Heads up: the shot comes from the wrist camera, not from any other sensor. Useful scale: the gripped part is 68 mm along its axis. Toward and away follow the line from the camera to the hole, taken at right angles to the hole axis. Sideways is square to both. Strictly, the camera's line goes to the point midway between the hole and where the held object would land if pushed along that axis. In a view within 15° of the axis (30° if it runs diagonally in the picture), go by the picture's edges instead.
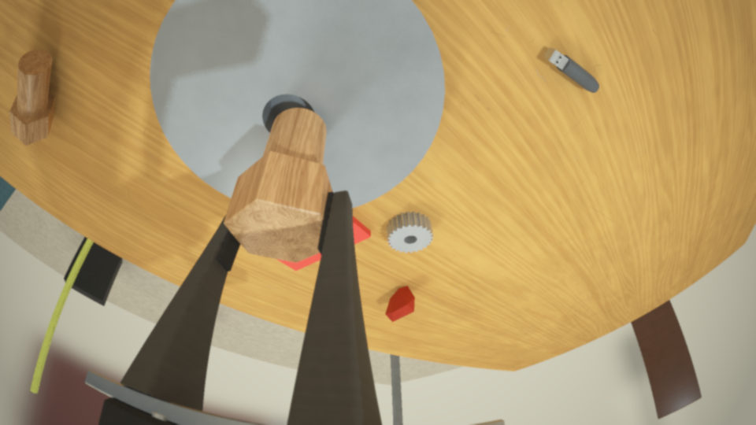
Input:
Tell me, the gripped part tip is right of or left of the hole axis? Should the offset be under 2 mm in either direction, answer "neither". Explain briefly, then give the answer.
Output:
Leading end at (299, 130), hole at (288, 119)
Gap along the axis ≈ 3.4 mm
Pushed straight in, it lands at (300, 127)
Its miss has a component of 14.0 px right
Scale that way ≈ 1.78 px/mm
Offset = 14.0 / 1.78 = 7.9 mm
Final answer: Right

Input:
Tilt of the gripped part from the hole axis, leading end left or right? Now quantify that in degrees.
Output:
Left, 4°

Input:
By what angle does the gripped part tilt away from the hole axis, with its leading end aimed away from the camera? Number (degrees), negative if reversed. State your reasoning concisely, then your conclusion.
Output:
Leading end at (299, 130)
50 mm back along its center line: (285, 201)
If it were straight, that would be at (279, 193)
The difference has a component of 5.5 px farther from the camera
At about 1.61 px/mm, that's 5.5 / 1.61 = 3.4 mm
Its tail end leans asin(3.4 / 50) = 4° that way, so its leading end points closer to the camera
Final answer: -4

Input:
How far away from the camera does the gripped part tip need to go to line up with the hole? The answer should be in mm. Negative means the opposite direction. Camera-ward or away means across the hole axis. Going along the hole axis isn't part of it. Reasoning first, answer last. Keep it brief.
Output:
Leading end at (299, 130), hole at (288, 119)
Gap along the axis ≈ 3.4 mm
Pushed straight in, it lands at (300, 127)
Its miss has a component of 3.9 px farther from the camera
Scale that way ≈ 1.52 px/mm
Offset = 3.9 / 1.52 = 2.6 mm
Final answer: -2.6

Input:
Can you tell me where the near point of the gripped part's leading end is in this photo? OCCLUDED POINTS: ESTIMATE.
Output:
(308, 109)

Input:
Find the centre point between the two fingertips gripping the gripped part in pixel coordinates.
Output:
(285, 206)

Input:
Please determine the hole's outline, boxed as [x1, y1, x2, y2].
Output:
[262, 94, 315, 141]

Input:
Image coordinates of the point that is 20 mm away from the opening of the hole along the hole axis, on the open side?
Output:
(280, 139)

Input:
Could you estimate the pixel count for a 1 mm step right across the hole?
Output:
1.8

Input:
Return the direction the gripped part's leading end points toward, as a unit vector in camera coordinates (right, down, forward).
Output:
[-0.05, -0.80, 0.60]

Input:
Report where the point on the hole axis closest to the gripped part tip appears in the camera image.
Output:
(287, 122)
